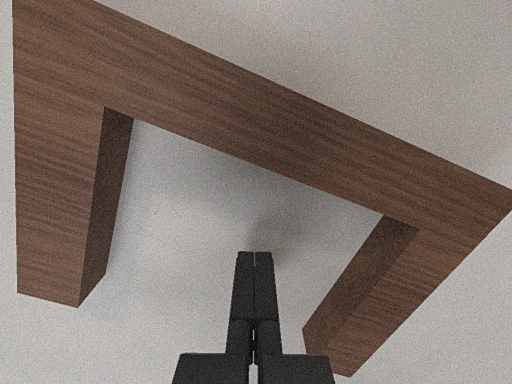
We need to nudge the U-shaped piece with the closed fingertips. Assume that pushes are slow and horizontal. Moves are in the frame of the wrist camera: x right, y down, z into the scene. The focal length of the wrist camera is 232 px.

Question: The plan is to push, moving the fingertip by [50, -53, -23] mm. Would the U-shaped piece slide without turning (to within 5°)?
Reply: No

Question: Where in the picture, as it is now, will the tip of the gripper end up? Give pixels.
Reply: [400, 141]

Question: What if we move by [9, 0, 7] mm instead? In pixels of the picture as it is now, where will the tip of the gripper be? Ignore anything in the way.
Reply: [272, 267]
